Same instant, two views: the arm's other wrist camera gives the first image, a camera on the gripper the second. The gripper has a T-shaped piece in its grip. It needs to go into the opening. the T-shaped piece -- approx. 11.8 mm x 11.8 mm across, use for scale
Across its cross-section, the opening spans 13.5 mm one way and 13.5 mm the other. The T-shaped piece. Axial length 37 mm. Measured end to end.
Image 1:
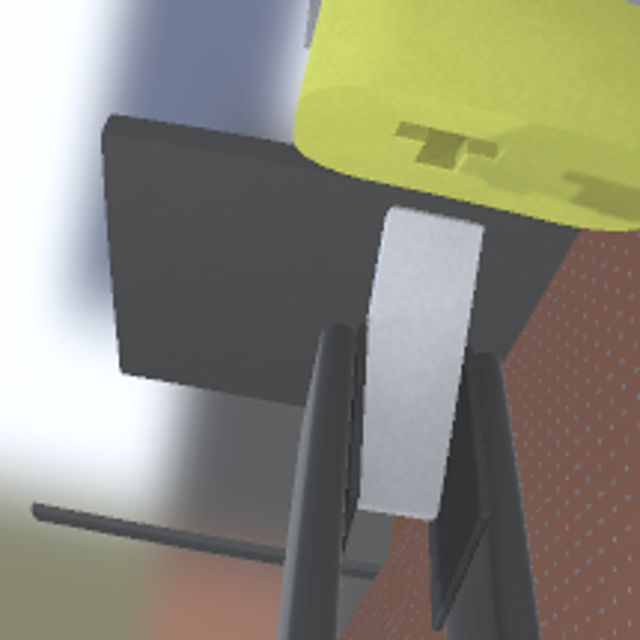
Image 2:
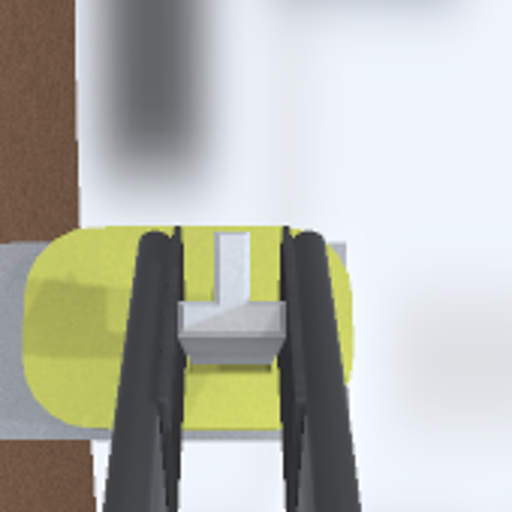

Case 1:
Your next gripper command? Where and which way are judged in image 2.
It's lined up and straight, so slide it straight in.
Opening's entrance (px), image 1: (444, 152)
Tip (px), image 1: (429, 225)
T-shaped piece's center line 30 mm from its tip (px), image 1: (390, 453)
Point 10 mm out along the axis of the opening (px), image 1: (431, 221)
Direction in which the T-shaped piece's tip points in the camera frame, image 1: [0.16, -0.99, 0.05]
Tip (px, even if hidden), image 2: (231, 325)
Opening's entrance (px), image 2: (229, 330)
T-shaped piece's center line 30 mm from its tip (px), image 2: (231, 293)
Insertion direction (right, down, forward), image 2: [-0.01, 0.11, 0.99]
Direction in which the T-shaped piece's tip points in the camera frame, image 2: [0.00, 0.11, 0.99]
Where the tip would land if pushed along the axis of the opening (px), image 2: (231, 333)
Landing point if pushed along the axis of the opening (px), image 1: (442, 150)
